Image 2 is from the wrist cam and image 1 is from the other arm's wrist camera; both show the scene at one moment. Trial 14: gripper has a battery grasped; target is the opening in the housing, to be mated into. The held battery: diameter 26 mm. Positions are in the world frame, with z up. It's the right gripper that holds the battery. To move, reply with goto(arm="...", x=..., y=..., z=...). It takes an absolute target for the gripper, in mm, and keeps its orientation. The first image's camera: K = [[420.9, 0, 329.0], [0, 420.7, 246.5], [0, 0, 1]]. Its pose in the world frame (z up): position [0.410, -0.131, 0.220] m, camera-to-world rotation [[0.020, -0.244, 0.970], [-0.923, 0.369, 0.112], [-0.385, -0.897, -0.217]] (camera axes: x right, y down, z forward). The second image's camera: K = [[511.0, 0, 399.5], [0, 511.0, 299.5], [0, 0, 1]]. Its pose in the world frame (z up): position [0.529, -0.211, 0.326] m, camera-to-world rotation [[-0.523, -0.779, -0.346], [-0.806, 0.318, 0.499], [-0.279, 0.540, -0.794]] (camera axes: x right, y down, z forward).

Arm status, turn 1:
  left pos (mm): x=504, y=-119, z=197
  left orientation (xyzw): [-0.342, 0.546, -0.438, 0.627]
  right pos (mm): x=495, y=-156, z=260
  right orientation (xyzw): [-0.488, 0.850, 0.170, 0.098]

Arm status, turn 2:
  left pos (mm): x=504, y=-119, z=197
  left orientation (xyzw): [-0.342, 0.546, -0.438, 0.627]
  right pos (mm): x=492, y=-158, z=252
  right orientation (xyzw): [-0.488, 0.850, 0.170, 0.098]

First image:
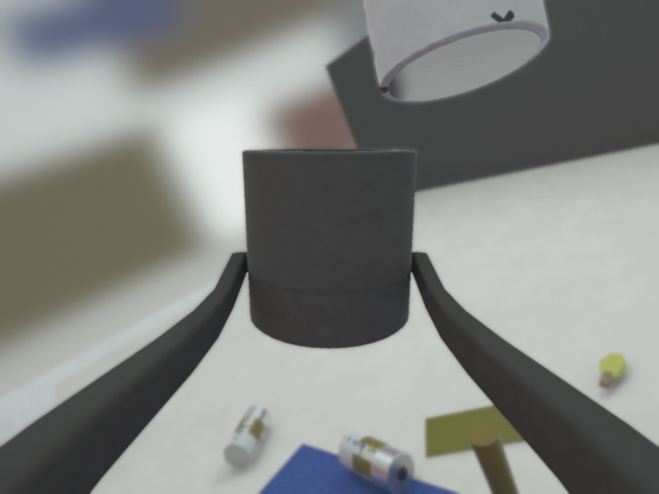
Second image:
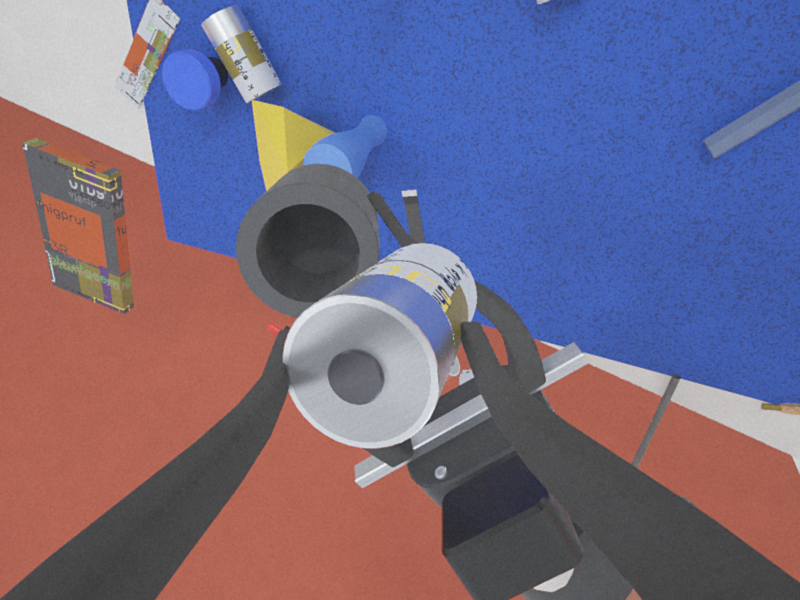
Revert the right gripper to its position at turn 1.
goto(arm="right", x=495, y=-156, z=260)
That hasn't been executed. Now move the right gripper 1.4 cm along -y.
goto(arm="right", x=492, y=-172, z=252)
